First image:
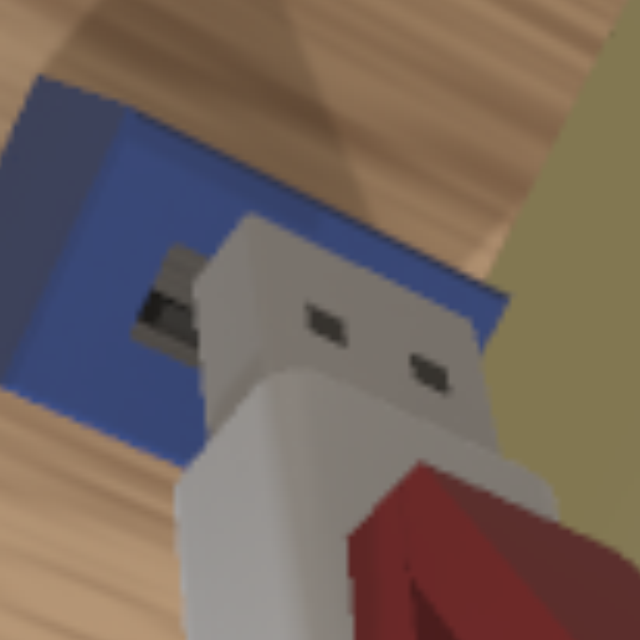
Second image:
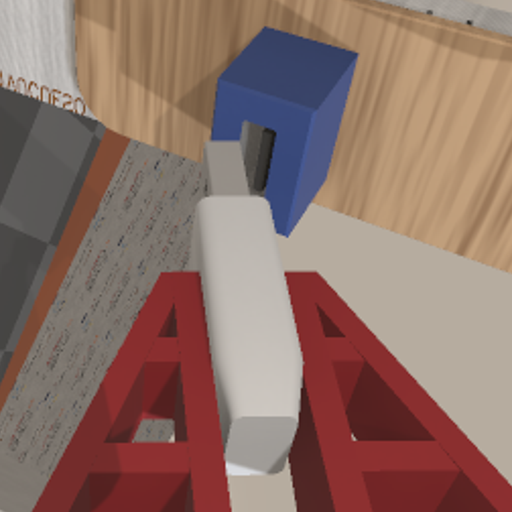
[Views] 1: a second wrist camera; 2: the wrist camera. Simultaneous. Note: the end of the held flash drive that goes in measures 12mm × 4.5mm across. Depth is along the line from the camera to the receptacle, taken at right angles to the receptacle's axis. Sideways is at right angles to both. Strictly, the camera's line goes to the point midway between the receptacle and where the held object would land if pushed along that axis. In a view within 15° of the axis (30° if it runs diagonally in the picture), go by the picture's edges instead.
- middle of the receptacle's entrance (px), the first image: (263, 342)
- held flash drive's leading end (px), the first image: (333, 301)
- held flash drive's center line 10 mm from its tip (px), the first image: (357, 455)
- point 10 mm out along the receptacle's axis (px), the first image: (347, 387)
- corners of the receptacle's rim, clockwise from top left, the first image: (173, 240), (395, 347), (350, 439), (127, 337)
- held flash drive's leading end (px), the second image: (217, 177)
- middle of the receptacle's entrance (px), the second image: (253, 163)
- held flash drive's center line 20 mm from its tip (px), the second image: (233, 285)
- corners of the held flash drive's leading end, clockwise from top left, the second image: (204, 139), (239, 139), (228, 212), (196, 212)
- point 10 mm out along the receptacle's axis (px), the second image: (221, 205)
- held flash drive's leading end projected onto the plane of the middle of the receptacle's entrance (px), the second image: (233, 157)
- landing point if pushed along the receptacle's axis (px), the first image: (291, 282)
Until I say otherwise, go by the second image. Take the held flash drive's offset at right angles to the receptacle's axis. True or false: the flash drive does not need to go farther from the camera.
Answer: True
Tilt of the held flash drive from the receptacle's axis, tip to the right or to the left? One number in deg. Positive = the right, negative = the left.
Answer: -28
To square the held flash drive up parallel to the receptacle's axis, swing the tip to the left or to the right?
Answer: right
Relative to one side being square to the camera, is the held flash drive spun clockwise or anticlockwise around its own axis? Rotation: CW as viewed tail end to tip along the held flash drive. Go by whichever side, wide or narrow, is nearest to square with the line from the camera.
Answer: clockwise
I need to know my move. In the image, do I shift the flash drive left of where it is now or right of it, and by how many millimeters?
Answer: Right of it, 2.7 mm
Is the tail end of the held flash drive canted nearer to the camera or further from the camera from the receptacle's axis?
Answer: nearer
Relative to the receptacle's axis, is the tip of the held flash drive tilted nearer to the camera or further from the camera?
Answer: further
